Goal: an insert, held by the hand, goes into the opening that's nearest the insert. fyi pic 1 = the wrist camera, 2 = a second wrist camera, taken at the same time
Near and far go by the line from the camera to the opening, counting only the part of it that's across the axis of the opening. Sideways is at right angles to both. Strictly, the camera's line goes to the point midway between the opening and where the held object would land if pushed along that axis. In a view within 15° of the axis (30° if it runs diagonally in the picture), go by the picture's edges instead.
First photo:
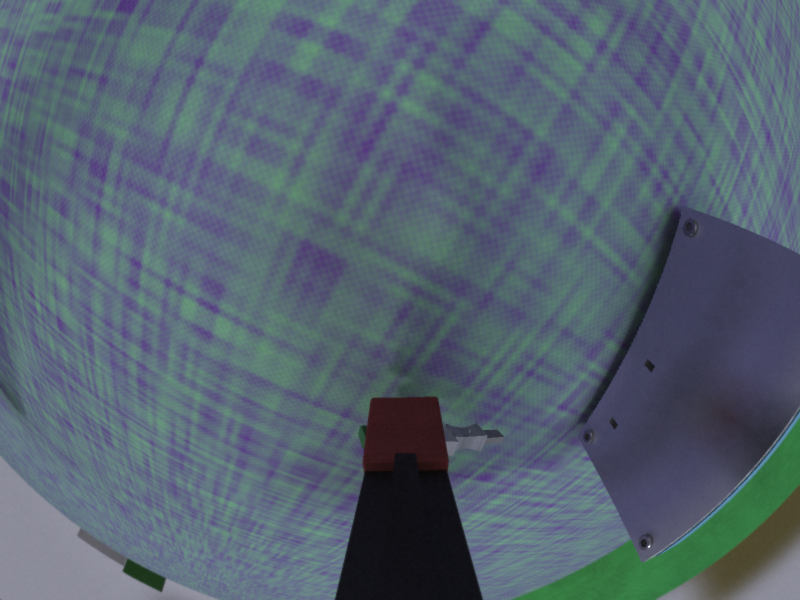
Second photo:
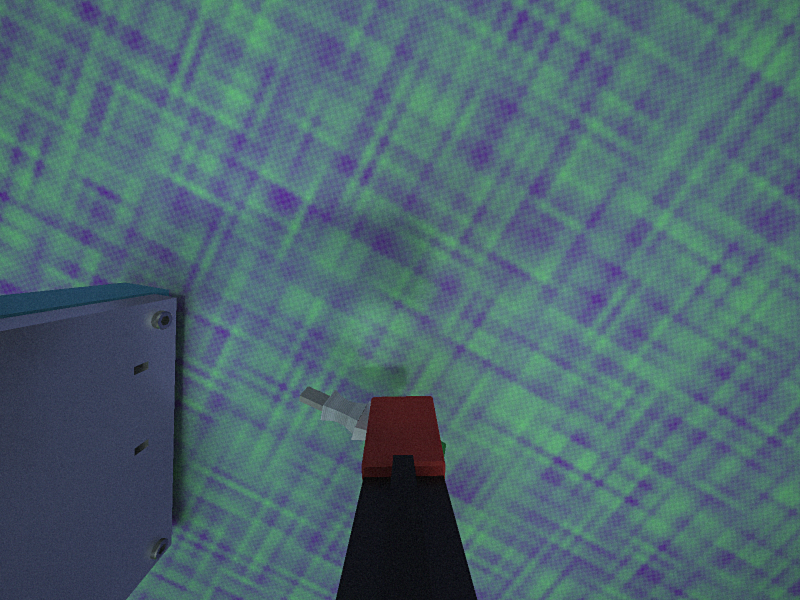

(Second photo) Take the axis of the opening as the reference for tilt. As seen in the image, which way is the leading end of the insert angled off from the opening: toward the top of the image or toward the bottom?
top
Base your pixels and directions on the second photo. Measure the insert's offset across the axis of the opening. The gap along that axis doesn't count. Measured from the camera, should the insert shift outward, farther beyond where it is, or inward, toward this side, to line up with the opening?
Outward
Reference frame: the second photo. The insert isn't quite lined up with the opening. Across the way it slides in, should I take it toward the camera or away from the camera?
away
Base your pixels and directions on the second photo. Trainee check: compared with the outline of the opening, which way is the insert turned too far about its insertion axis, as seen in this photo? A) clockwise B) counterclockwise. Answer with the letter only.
B
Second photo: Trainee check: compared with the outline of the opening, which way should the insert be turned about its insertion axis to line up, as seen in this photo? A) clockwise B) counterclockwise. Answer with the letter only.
A
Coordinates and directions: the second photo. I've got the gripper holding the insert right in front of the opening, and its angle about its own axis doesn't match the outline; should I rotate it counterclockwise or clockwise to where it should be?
Rotate it 15° clockwise.
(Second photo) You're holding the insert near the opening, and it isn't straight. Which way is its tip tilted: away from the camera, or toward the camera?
away
